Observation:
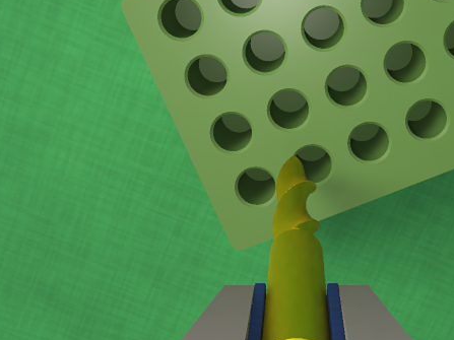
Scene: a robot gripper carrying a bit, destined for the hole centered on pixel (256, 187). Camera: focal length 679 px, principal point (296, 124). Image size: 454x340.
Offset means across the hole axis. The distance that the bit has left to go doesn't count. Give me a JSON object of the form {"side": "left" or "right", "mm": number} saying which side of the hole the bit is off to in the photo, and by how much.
{"side": "right", "mm": 12.0}
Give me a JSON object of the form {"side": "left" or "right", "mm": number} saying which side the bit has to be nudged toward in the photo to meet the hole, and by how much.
{"side": "left", "mm": 12.0}
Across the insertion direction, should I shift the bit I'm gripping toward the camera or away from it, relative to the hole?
I should shift it away from the camera.
